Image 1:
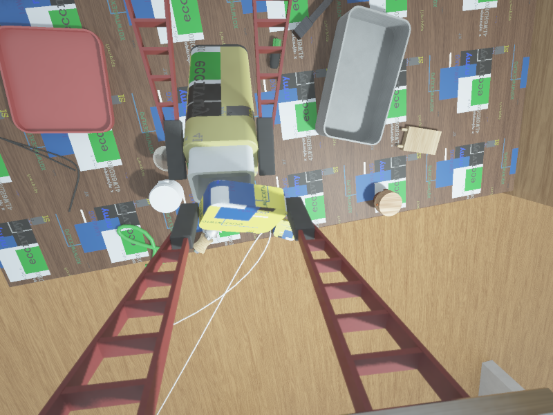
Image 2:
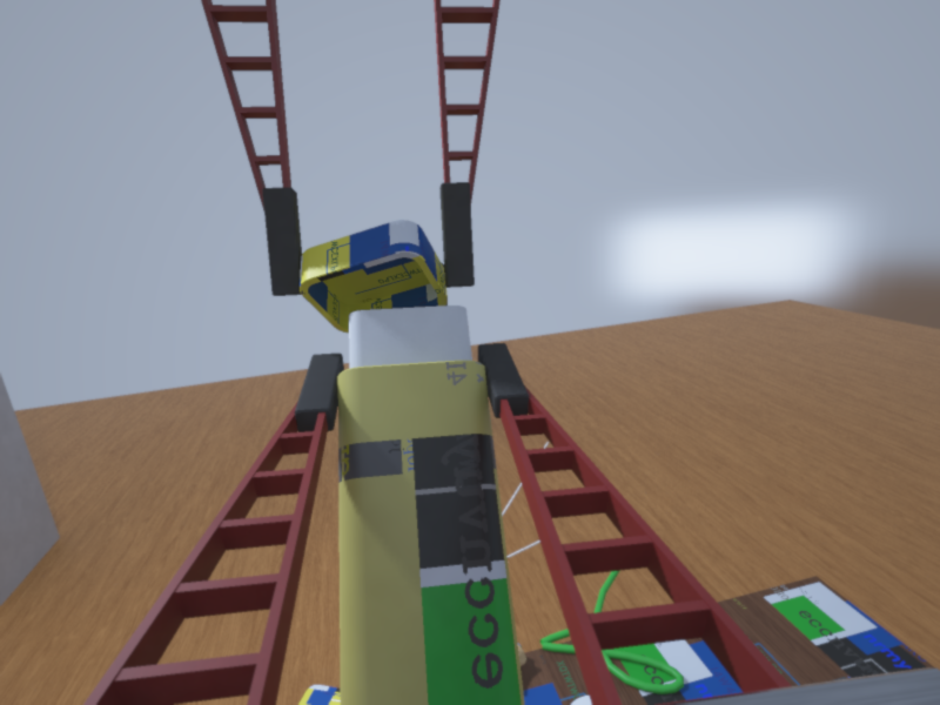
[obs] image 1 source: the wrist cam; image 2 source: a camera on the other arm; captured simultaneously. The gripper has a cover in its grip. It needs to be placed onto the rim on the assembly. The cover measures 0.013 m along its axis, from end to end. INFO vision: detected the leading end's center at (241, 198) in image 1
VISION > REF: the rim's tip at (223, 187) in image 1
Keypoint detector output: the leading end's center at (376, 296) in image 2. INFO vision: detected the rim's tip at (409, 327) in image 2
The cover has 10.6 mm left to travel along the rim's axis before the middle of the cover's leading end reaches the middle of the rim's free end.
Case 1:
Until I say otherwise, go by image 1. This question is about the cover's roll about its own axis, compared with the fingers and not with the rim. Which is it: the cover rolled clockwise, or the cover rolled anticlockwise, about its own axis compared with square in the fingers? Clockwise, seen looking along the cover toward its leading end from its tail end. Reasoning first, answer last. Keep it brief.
Across its leading end, its midline runs from (203, 194) to (275, 202)
Square in the fingers, that would run from (202, 200) to (279, 196)
So it's rolled about 21° clockwise
Final answer: Clockwise
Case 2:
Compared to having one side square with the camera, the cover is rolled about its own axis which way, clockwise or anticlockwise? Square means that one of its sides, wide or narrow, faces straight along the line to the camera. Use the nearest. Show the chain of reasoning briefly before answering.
Across its leading end, its midline runs from (203, 194) to (275, 202)
Square to the camera, that would run from (202, 200) to (279, 196)
So it's rolled about 21° clockwise
Final answer: Clockwise
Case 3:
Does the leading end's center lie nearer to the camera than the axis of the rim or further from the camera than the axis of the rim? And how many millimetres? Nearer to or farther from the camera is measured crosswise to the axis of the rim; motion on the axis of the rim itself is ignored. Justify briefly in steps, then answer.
Image 1: leading end at (241, 198), rim at (223, 187)
Image 2: leading end at (376, 296), rim at (409, 327)
Let g be the gap along the axis, d the offset away from image 1's camera, and s the offset to the right in image 1
s ≈ 10.0 mm
In image 1 it looks 6.1 mm out along the axis: 0.79 g + 0.62 d - 0.02 s = 6.1
In image 2 it looks 10.7 mm out along the axis: 0.9 g - 0.43 d - 0.02 s = 10.7
Solving: g = 10.5 mm, d = -3.3 mm
Final answer: 3.3 mm nearer
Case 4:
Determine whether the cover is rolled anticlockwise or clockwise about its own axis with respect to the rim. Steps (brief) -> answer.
Across its leading end, its midline runs from (203, 194) to (275, 202)
Matched to the rim, that would run from (202, 200) to (279, 196)
So it's rolled about 21° clockwise
Final answer: Clockwise
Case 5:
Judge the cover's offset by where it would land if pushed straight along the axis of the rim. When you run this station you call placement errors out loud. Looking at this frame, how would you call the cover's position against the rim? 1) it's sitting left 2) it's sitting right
2
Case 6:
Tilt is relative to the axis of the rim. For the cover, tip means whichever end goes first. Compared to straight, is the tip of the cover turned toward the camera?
Yes
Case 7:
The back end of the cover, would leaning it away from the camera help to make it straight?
No
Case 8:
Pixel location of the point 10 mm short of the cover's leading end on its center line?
(242, 215)
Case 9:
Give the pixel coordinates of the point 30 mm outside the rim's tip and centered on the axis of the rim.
(224, 232)
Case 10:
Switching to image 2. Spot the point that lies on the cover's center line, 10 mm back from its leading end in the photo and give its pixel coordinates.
(375, 273)
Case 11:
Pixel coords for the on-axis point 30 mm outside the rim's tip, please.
(404, 250)
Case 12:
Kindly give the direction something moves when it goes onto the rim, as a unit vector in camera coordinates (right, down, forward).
[0.10, 0.92, -0.37]
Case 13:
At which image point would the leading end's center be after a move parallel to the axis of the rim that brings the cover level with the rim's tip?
(377, 325)
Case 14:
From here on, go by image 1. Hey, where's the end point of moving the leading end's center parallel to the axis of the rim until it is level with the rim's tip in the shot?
(240, 183)
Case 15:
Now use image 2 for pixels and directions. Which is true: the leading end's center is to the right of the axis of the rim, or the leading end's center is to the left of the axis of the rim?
Left
